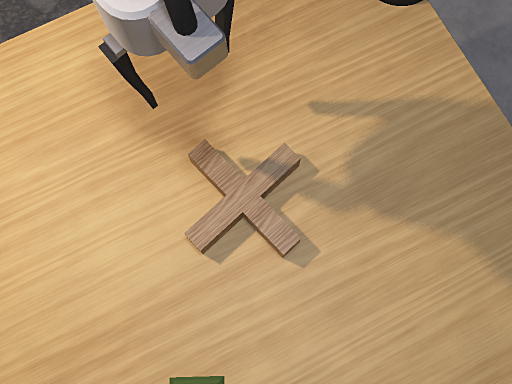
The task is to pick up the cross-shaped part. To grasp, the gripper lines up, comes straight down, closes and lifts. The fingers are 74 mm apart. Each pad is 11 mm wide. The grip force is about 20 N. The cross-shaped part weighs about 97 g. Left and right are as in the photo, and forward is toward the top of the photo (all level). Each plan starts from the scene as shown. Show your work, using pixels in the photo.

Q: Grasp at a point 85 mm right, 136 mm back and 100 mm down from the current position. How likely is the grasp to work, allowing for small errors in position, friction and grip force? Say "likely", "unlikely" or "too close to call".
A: Open fingertips: (253, 269) and (310, 222)
Their height above the table: 12 mm
Way in: clear.
The fingers overlap it by 15 mm from their tips.
Width at the pads: 22 mm
Once gripped, the pads press on it head-on.
Weight: about 97 g
Center of mass: (243, 198), 62 mm horizontally from the middle of where it's gripped
The pads can hold that.
Answer: likely

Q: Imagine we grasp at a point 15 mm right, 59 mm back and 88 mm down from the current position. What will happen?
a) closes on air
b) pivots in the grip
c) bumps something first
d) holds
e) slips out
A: Open fingertips: (183, 191) and (240, 146)
Their height above the table: 24 mm
Way in: clear.
The fingers overlap it by 3 mm from their tips.
Width at the pads: 24 mm
Once gripped, the pads press on it about 5° from head-on.
Weight: about 97 g
Center of mass: (243, 198), 43 mm horizontally from the middle of where it's gripped
The pads can hold that.
Answer: d

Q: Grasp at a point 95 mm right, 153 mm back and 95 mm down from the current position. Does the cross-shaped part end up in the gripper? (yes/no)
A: Open fingertips: (264, 287) and (321, 239)
Their height above the table: 16 mm
Way in: clear.
Between the pads: nothing. They close 6 mm to the side of it.
Answer: no

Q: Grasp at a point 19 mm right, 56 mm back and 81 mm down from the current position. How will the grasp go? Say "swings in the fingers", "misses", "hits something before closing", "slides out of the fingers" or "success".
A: Open fingertips: (186, 186) and (244, 141)
Their height above the table: 30 mm
Way in: clear.
Between the pads: nothing. They close 3 mm short of it.
Answer: misses
